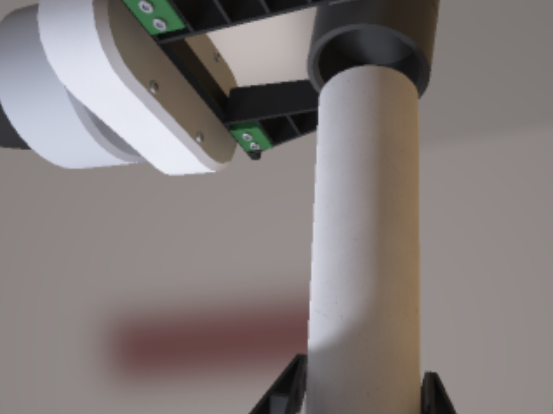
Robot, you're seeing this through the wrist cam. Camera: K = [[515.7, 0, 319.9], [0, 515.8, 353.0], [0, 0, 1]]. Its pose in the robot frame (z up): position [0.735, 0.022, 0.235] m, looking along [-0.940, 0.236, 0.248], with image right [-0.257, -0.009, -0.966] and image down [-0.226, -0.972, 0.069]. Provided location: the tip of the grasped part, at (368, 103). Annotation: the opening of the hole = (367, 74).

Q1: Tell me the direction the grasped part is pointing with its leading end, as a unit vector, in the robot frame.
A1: [0.00, 1.00, -0.05]

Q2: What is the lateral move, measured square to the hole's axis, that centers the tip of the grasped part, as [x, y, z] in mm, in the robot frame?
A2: [-0.2, 0.3, 2.0]

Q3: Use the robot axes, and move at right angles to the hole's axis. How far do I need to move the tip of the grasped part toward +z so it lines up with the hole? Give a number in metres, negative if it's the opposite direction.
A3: 0.0020

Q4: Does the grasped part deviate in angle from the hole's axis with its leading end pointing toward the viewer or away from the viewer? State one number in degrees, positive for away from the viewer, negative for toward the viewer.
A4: 2

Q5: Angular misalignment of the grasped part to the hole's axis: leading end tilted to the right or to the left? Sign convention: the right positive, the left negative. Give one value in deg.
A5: -6

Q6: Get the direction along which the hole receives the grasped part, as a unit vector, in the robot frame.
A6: [0.00, 0.99, -0.16]
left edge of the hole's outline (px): (317, 67)
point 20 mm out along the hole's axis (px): (360, 120)
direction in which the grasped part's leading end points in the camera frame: [0.04, -0.97, 0.23]
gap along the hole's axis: 0.0128 m
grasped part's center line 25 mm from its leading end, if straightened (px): (359, 162)
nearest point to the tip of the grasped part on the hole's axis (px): (363, 104)
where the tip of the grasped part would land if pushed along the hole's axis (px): (372, 74)
